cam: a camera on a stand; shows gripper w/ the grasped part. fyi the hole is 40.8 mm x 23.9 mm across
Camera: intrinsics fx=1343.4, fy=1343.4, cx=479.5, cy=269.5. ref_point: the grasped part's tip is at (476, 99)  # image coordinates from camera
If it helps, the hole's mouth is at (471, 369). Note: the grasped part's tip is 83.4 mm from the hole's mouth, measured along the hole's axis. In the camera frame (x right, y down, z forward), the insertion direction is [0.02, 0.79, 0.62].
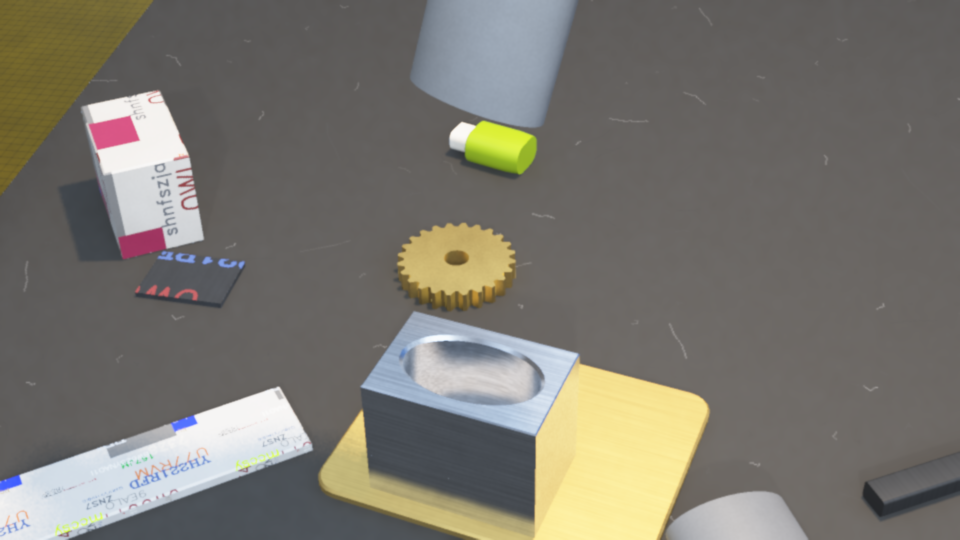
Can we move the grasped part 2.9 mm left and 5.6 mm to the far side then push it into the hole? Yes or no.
No. That move goes the wrong way. Swing the grasped part's top 15 degrees left and 10 degrees to the near side, pivoting on its tip. Twist it 3 degrees counterclockwise, as seen from its top. Move the grasped part 2.9 mm left and 5.6 mm to the near side. Then slide it straight in.
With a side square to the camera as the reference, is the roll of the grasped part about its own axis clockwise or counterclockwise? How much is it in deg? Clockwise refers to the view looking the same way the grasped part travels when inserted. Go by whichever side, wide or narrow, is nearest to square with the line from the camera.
20 degrees clockwise
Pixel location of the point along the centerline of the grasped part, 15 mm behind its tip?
(490, 41)
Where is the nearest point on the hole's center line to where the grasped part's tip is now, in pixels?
(464, 112)
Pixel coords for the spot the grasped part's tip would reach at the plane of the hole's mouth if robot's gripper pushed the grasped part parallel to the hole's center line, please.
(481, 355)
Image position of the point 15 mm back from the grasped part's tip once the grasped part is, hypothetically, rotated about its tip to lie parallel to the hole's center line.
(474, 44)
